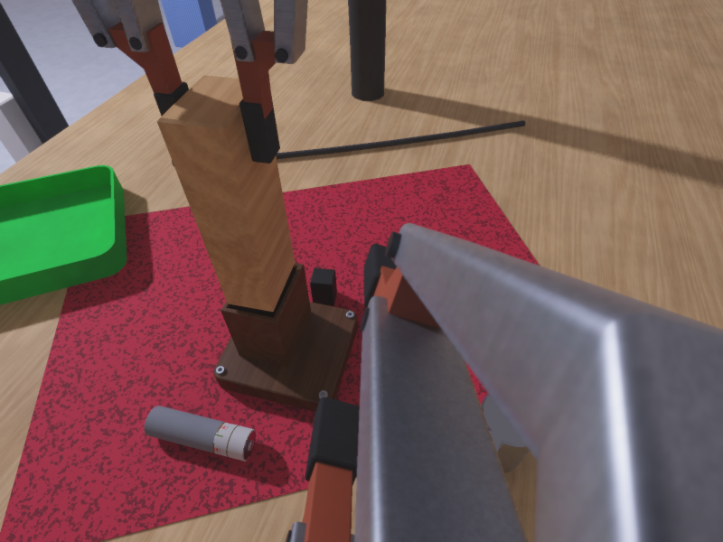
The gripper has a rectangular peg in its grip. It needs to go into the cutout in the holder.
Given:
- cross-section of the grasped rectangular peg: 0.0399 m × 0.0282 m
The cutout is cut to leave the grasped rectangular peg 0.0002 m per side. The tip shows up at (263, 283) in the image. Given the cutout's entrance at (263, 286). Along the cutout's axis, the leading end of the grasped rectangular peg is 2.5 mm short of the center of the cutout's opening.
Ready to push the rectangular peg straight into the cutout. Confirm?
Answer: Yes. It's lined up and straight, so guide it straight in.
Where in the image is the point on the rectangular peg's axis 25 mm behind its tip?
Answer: (255, 255)
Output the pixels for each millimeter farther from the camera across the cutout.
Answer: 1.2
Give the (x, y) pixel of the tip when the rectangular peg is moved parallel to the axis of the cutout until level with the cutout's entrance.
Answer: (263, 286)
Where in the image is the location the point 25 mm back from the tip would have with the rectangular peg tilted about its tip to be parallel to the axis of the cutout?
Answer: (255, 255)
